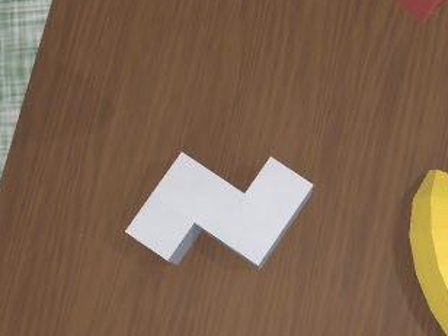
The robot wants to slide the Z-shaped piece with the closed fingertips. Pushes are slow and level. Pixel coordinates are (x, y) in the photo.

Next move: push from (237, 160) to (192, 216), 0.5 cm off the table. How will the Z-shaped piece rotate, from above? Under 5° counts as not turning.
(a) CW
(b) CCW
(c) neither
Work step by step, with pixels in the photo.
In the photo, it goes mostly down.
The center of mass is at (222, 212).
The push's line passes left of the center of mass.
Pushing down, left of the center of mass, turns it counterclockwise.
Answer: b
